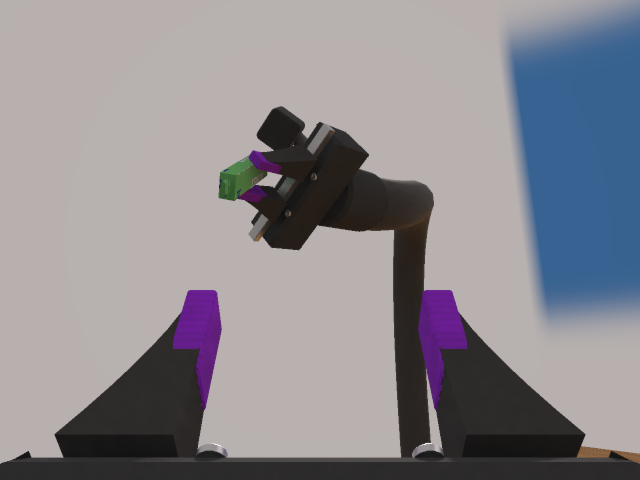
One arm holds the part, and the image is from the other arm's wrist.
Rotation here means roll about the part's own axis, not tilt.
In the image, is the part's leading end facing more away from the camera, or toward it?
toward
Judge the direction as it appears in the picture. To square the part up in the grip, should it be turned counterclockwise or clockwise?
clockwise
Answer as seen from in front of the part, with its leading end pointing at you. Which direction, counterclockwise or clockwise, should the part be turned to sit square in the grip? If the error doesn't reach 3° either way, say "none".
clockwise
